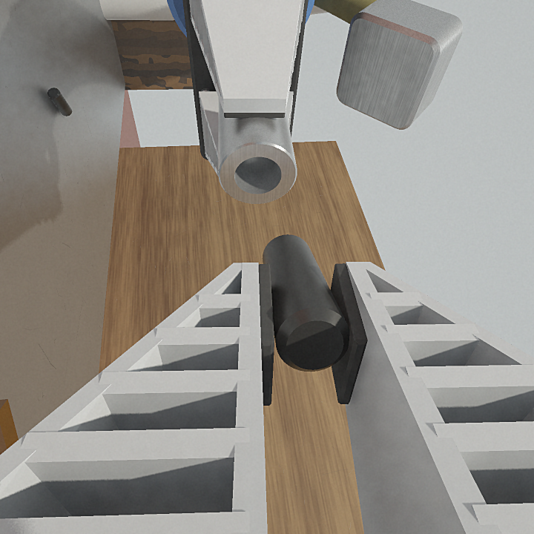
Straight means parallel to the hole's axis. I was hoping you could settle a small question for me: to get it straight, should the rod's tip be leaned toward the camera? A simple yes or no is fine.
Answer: Yes
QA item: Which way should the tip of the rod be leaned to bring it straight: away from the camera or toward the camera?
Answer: The tip should be leaned 30.1° toward the camera.
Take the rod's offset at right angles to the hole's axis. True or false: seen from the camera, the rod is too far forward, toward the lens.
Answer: True
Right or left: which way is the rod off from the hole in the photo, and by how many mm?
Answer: Right, 4.3 mm
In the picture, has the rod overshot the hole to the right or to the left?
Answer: It has overshot to the right.
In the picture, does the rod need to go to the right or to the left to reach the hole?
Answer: It needs to go to the left.
